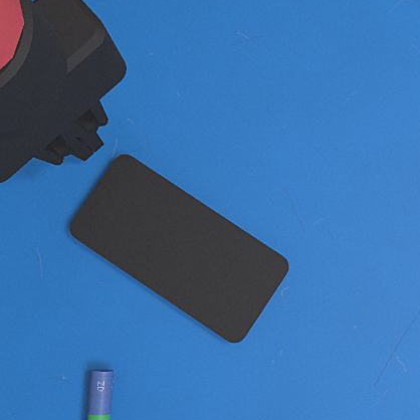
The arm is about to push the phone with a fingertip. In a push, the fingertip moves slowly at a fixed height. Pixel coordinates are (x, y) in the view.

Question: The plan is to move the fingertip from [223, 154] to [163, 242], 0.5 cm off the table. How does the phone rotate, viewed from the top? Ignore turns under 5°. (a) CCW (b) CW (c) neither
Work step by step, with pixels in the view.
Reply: In the view, it goes mostly down.
The center of mass is at [179, 247].
The push's line passes left of the center of mass.
Pushing down, left of the center of mass, turns it counterclockwise.
Answer: a
